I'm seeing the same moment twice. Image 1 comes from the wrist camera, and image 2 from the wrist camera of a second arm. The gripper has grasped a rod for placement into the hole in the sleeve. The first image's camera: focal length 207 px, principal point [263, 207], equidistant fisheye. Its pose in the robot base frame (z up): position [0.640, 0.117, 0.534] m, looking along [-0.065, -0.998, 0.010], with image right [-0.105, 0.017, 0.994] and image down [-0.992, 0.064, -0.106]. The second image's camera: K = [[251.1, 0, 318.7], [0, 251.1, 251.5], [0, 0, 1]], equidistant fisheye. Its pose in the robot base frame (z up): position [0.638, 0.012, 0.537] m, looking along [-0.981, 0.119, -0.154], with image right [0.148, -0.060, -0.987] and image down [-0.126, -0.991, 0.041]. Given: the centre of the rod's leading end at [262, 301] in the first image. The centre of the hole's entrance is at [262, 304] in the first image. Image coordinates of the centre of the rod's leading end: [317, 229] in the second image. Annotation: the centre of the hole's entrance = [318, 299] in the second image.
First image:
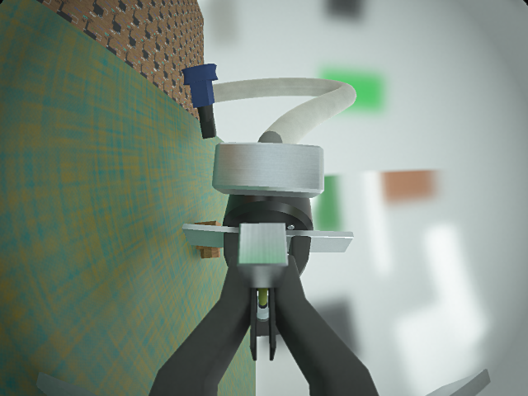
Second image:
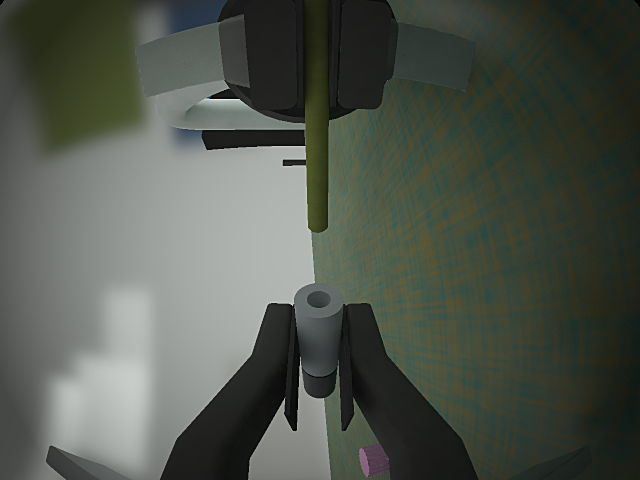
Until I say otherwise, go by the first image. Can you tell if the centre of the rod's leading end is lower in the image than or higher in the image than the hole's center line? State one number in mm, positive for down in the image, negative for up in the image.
+2
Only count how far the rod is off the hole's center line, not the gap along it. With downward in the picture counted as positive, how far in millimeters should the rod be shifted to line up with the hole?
-2 mm
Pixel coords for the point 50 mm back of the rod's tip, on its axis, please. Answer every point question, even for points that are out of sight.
[262, 267]
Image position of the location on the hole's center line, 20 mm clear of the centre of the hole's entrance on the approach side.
[262, 296]
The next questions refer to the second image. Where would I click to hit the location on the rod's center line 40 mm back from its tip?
[316, 23]
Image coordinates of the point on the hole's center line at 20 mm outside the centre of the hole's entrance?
[318, 225]
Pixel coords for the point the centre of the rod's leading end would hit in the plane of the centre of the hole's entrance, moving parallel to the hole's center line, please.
[318, 292]
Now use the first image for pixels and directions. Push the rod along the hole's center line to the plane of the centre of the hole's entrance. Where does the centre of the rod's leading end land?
[262, 307]
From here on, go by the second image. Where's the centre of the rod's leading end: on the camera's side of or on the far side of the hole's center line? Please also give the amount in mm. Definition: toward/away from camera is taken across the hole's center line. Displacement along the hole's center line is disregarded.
Far side, 2 mm
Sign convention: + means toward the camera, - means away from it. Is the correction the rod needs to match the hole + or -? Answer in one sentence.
The correction is +.
